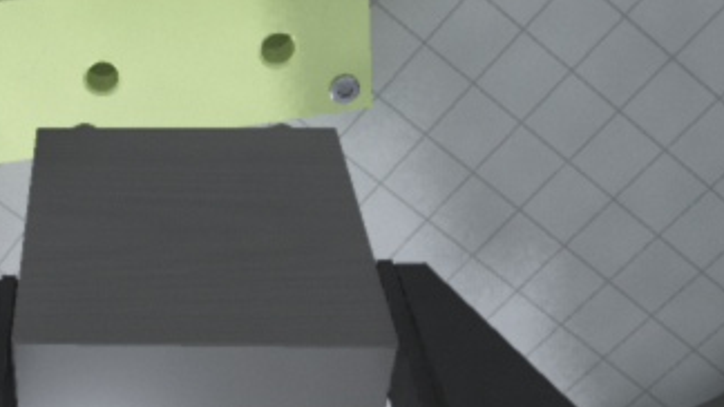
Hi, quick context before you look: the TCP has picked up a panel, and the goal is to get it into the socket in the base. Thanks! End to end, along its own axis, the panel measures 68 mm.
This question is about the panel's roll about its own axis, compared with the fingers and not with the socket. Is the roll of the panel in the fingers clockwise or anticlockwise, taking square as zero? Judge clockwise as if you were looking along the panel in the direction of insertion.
Clockwise

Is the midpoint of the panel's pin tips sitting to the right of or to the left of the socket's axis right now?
Left

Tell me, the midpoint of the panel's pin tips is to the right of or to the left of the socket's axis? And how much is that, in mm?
Left, 3 mm

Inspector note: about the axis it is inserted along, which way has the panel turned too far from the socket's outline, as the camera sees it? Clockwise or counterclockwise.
clockwise

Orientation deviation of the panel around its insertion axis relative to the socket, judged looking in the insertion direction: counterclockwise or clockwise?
clockwise

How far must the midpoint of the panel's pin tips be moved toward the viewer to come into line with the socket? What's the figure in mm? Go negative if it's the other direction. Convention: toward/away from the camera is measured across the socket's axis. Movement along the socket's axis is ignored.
+1

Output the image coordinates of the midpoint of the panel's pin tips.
[181, 137]

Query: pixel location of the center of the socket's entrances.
[189, 64]

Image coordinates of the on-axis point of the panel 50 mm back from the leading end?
[194, 300]

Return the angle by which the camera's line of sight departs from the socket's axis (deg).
26 degrees

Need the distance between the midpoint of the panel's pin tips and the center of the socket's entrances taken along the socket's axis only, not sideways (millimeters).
29 mm

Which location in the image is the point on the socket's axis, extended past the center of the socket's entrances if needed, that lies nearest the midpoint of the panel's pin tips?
[196, 133]

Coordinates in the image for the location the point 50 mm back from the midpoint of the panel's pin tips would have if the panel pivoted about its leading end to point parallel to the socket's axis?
[194, 300]

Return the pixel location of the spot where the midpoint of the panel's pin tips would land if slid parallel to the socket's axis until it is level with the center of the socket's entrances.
[176, 68]

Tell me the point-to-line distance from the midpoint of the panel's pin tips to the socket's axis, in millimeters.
3 mm
